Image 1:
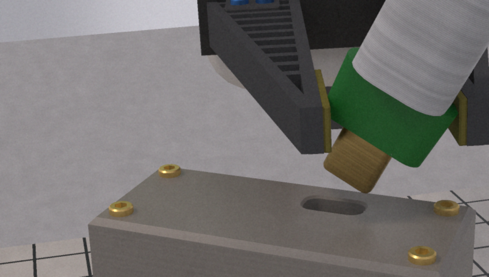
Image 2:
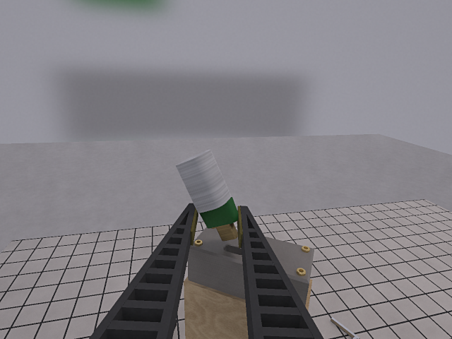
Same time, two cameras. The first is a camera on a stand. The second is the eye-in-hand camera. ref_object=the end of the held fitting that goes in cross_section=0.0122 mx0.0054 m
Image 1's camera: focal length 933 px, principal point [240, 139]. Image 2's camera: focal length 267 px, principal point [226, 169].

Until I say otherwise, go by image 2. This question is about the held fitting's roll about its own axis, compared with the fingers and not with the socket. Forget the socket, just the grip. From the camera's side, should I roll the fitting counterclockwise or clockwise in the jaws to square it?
counterclockwise

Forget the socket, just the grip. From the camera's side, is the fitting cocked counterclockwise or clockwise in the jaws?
clockwise

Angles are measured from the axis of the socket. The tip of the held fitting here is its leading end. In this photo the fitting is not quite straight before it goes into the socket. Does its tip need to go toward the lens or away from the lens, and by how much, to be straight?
Away from the lens, 9°

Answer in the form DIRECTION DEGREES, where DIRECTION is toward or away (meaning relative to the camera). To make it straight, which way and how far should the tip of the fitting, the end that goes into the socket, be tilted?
away 9

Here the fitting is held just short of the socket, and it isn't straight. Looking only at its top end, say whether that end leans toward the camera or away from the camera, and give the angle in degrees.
Away from the camera, 9°

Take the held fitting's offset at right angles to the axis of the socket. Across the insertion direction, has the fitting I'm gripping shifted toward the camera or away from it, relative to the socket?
It has shifted away from the camera.

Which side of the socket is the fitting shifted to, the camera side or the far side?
The far side, 1.6 mm.

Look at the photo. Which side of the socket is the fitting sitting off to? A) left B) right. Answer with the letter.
A

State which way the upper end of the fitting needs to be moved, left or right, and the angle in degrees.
Right, 26 degrees

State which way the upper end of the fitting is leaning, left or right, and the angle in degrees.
Left, 26 degrees

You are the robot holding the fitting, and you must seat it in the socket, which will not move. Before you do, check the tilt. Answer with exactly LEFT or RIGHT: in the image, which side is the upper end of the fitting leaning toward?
LEFT
